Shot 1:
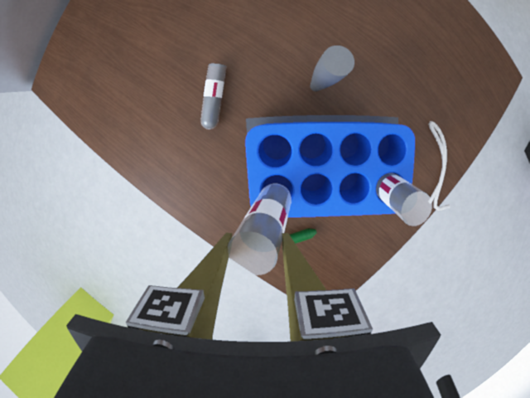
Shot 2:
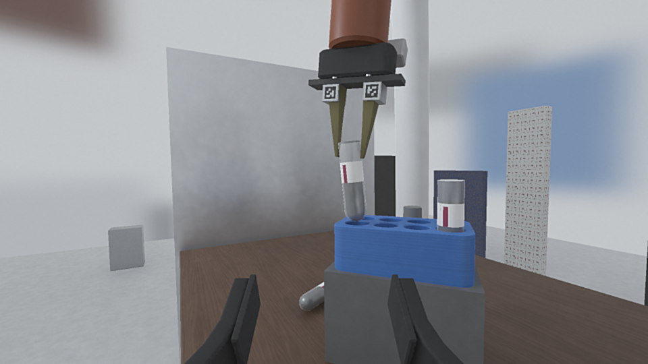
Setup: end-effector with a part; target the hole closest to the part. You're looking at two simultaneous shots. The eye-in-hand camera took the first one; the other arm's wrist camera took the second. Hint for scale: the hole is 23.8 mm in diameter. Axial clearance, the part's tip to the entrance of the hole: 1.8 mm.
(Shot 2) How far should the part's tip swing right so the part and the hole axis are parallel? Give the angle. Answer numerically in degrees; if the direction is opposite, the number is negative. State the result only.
-5
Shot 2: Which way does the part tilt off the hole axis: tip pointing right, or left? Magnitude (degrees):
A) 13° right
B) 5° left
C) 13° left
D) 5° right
D
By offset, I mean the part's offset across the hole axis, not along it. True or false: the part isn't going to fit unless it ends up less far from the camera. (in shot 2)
False
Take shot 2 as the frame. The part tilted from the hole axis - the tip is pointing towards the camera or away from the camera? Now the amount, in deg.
1° towards
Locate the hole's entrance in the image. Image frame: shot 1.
(277, 191)
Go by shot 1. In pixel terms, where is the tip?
(277, 194)
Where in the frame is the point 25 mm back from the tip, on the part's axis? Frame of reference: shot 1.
(271, 207)
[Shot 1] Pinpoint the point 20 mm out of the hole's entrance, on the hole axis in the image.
(275, 199)
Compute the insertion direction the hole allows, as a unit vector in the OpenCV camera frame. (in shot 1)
[0.08, -0.33, 0.94]
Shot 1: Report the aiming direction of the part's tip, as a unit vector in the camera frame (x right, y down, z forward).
[0.17, -0.34, 0.92]
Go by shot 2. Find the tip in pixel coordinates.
(356, 221)
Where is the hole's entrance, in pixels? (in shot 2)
(357, 222)
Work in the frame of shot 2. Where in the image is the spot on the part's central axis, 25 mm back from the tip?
(354, 197)
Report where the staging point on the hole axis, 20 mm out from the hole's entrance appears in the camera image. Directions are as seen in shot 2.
(357, 203)
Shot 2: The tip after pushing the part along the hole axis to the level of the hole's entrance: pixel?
(356, 223)
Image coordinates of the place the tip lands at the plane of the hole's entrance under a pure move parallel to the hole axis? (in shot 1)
(277, 194)
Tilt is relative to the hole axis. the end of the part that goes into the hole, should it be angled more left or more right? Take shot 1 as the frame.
left
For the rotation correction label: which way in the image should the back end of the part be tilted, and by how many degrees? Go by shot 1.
Right, 5°
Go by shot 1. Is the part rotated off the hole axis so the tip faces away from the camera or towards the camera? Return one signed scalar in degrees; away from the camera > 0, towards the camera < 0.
-1
